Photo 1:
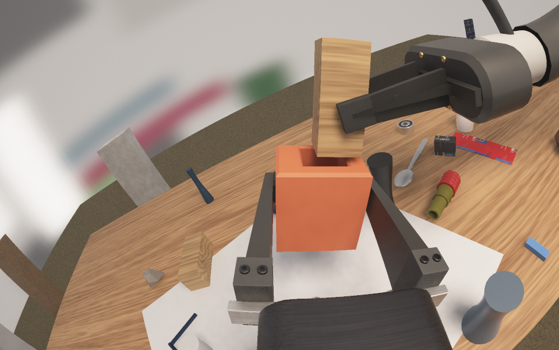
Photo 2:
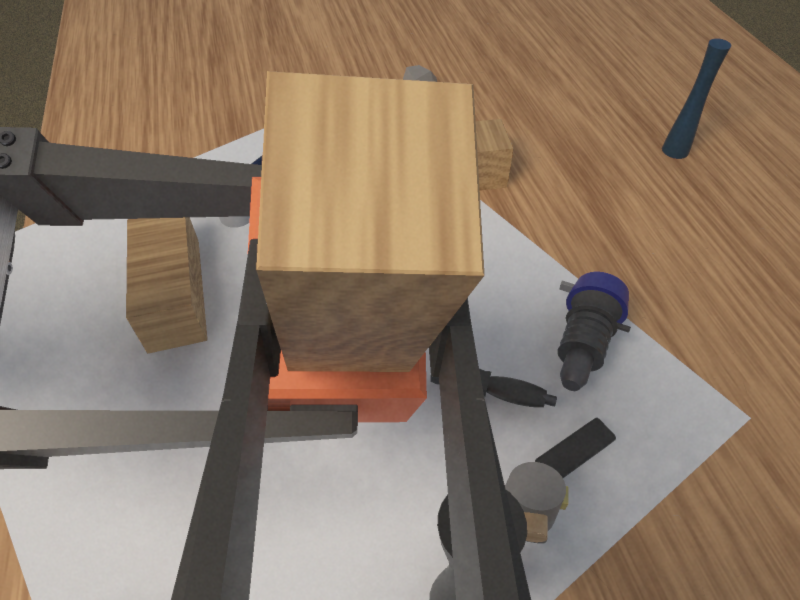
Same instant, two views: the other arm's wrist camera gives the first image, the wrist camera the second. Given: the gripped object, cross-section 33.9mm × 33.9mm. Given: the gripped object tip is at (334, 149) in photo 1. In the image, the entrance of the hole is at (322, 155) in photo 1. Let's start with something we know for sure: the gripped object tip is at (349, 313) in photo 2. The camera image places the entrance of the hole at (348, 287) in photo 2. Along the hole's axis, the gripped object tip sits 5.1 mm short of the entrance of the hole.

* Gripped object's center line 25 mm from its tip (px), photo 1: (337, 119)
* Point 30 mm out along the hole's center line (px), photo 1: (325, 119)
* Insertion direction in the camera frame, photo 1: [0.00, 0.87, 0.49]
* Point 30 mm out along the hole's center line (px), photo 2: (347, 251)
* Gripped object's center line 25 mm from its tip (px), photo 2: (353, 286)
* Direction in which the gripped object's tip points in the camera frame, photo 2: [-0.12, 0.29, 0.95]
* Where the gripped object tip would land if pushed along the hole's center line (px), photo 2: (349, 318)
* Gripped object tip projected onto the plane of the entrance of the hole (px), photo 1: (334, 155)
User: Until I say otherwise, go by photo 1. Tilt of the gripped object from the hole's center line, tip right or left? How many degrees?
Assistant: 0.6° right
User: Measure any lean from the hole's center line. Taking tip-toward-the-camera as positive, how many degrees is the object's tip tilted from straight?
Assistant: 2.8 degrees
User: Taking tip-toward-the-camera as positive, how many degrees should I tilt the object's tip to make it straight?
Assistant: -2.8 degrees
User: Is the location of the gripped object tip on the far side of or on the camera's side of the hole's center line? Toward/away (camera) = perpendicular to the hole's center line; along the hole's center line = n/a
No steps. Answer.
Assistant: Far side
